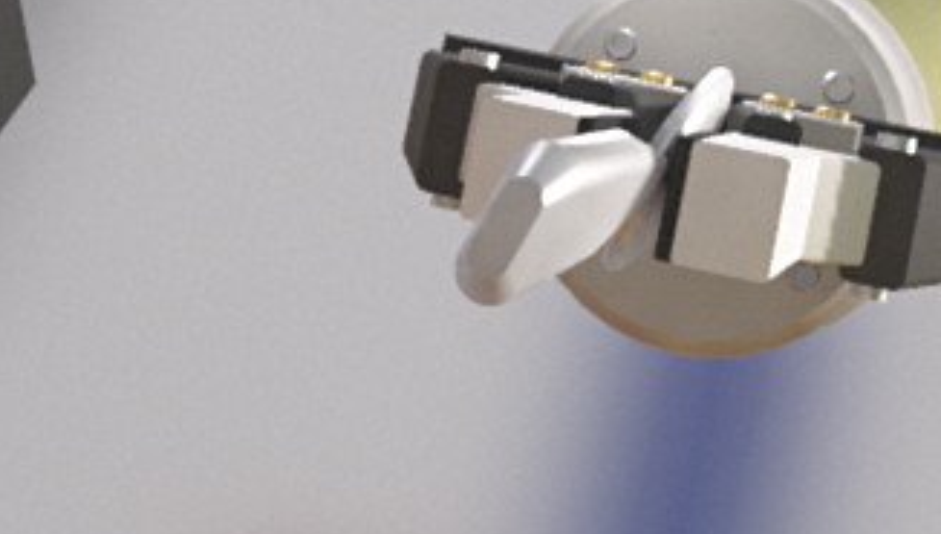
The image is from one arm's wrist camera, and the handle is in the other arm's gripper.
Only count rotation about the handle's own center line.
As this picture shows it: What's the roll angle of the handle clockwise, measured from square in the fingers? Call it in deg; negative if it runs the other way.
19
